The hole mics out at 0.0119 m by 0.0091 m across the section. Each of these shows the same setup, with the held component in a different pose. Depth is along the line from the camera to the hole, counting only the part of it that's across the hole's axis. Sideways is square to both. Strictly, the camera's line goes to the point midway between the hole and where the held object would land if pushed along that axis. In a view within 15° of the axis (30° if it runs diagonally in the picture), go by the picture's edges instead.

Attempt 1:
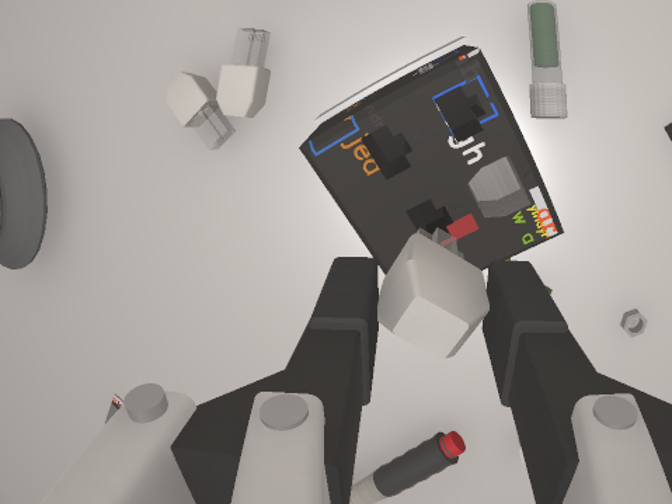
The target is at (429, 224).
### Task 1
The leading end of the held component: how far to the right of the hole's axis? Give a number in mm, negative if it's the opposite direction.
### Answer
1
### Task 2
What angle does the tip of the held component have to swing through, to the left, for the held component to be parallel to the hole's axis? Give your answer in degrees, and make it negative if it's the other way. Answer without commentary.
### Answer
3
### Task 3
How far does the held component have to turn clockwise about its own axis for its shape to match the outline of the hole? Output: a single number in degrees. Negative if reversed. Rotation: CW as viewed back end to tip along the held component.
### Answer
31
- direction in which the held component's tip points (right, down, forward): [0.08, -0.45, 0.89]

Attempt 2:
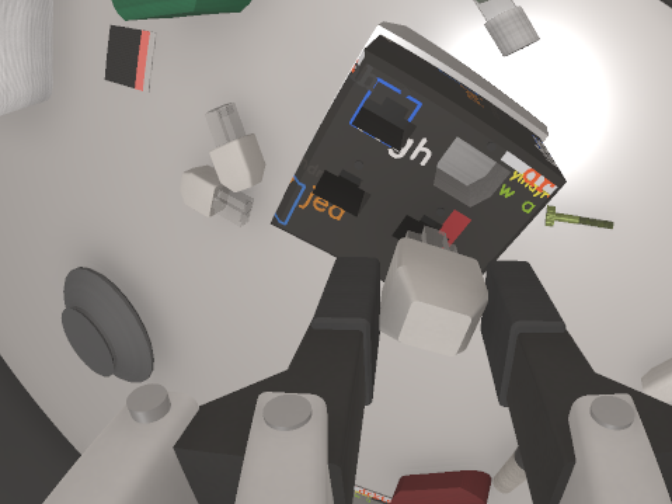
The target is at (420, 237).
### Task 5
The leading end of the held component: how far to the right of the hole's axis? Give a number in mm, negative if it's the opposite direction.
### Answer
2
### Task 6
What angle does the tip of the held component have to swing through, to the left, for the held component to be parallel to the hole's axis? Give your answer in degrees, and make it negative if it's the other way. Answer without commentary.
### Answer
-2
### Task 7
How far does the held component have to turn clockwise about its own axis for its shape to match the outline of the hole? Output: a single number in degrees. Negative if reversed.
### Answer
14
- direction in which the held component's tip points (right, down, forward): [0.01, -0.47, 0.88]

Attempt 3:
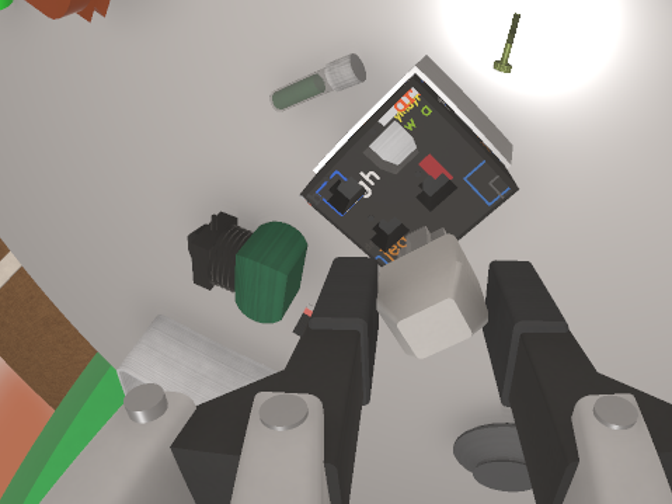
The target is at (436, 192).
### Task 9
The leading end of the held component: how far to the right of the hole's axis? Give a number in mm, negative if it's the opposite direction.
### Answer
-3
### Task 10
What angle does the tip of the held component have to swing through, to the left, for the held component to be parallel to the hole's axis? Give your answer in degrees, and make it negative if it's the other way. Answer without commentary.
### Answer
-2
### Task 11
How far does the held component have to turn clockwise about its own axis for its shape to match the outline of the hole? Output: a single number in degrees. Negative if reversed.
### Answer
-16
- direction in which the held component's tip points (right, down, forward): [0.01, -0.47, 0.88]

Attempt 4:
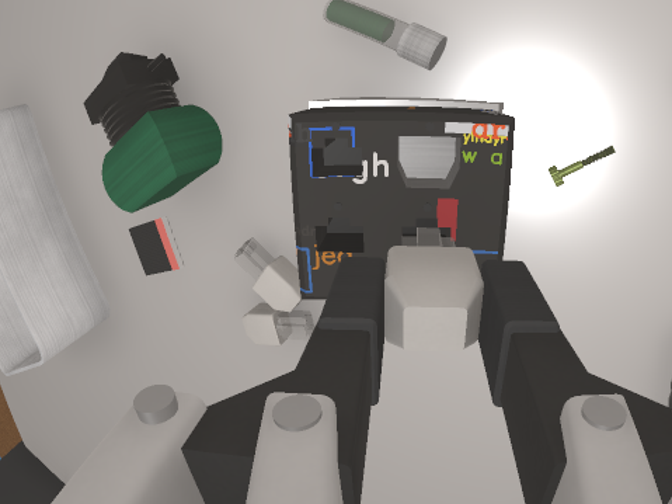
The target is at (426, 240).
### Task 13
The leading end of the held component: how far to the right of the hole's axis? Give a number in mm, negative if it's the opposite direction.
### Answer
0
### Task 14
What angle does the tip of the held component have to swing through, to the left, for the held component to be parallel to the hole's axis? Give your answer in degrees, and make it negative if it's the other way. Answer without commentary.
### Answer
0
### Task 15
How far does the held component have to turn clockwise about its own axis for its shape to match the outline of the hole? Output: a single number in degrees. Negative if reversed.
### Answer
0
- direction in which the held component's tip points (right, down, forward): [0.01, -0.47, 0.88]

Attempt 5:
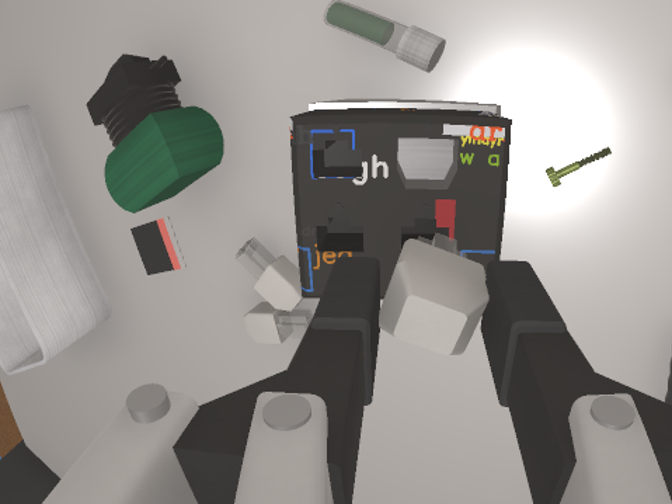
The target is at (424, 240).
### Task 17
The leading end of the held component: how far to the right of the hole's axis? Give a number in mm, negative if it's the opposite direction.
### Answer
3
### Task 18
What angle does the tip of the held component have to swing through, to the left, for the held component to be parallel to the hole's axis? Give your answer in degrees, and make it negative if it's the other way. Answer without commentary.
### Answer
5
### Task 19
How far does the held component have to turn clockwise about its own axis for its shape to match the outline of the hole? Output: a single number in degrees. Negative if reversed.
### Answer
-18
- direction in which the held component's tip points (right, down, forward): [0.11, -0.41, 0.91]

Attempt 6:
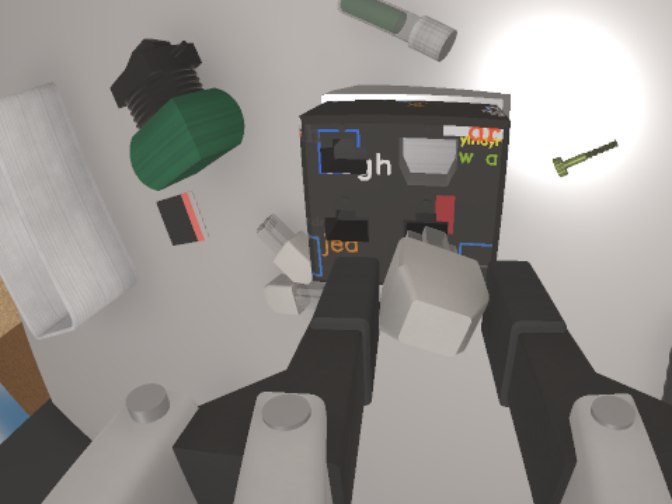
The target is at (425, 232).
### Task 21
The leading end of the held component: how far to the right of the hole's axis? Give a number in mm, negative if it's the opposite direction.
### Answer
1
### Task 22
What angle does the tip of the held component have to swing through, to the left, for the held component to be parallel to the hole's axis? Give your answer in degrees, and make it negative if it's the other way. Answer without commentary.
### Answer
-4
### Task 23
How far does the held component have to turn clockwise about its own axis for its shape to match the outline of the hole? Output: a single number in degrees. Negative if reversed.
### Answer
-19
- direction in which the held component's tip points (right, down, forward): [0.01, -0.47, 0.88]

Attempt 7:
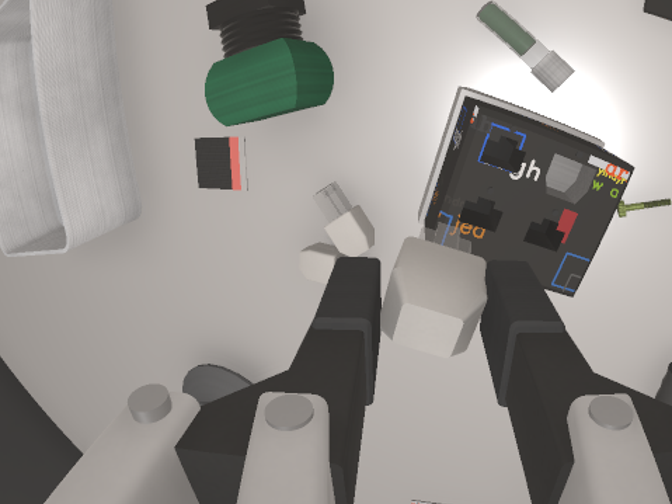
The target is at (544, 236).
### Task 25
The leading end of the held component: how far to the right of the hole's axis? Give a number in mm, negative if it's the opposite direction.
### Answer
-26
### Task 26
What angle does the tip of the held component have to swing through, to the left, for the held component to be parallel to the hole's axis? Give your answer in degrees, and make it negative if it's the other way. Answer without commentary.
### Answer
6
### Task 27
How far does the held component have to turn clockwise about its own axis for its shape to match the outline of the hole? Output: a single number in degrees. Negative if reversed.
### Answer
2
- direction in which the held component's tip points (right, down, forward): [0.15, -0.50, 0.85]

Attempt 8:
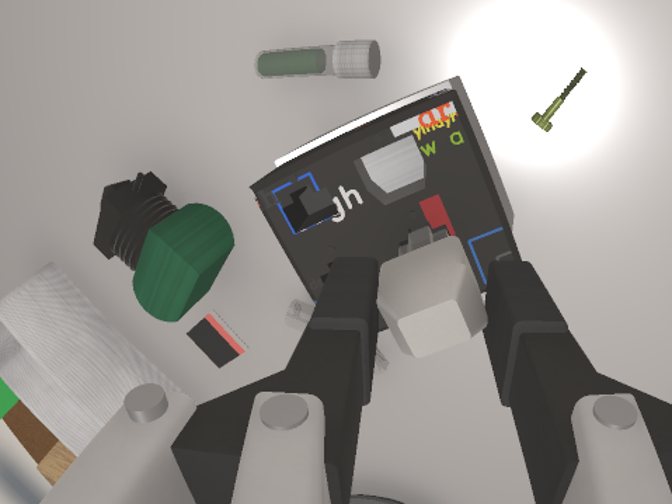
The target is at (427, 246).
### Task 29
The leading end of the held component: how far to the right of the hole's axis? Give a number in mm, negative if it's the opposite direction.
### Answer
0
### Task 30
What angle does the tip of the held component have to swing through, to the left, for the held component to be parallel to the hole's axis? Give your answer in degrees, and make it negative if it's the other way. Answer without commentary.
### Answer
0
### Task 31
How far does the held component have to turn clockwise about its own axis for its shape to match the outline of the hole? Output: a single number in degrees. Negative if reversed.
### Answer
0
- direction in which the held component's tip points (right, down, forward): [0.02, -0.47, 0.88]
